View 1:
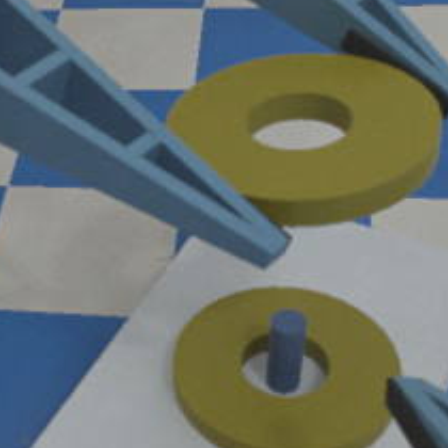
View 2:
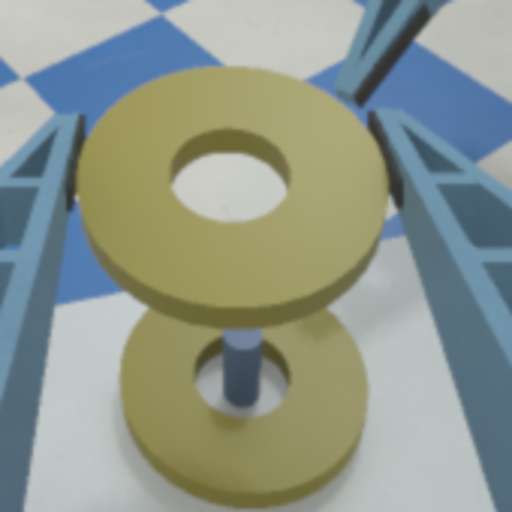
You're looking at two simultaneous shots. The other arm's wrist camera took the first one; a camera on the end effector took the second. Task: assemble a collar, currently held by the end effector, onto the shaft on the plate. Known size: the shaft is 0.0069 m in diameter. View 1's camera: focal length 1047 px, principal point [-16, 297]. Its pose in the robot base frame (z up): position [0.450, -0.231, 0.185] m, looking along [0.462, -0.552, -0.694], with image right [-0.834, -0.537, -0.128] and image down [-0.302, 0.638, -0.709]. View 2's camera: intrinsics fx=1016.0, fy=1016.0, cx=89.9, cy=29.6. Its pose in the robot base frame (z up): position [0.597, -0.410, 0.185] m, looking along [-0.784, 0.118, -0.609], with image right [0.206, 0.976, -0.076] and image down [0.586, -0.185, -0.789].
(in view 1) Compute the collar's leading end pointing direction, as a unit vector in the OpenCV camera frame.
[0.18, 0.74, 0.65]
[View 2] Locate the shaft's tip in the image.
[242, 333]
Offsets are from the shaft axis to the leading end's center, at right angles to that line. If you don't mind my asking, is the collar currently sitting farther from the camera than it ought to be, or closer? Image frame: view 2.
closer
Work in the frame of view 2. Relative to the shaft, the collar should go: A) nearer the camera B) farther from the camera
B
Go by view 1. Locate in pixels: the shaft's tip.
[289, 321]
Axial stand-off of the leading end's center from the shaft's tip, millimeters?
38.7 mm
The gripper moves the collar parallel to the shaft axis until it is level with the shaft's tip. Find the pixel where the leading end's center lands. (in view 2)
[227, 351]
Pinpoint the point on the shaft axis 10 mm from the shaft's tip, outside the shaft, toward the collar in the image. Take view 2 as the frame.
[243, 297]
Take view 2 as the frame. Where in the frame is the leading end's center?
[229, 197]
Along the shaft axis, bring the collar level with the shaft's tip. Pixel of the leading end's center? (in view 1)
[282, 304]
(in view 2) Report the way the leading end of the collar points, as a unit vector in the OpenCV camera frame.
[0.08, 0.74, 0.67]
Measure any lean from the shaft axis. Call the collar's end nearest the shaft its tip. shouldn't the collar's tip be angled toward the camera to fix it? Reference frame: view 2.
yes
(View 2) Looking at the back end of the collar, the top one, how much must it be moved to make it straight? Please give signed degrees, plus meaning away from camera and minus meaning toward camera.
+4.5°
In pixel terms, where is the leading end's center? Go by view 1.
[298, 147]
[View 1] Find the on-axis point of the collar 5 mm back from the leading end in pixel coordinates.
[298, 123]
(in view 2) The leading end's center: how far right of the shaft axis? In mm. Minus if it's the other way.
-2.6
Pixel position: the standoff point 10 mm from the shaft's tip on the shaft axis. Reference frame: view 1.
[293, 285]
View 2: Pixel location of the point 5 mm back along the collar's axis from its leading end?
[229, 176]
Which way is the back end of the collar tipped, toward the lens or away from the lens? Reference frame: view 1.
Away from the lens
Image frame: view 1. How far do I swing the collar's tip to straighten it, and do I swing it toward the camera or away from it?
2.3°, away from the camera
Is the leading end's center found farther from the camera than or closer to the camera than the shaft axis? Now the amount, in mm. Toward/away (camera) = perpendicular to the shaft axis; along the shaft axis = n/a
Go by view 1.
4.4 mm farther
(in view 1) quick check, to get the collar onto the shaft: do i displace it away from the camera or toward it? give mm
toward the camera, 4.4 mm
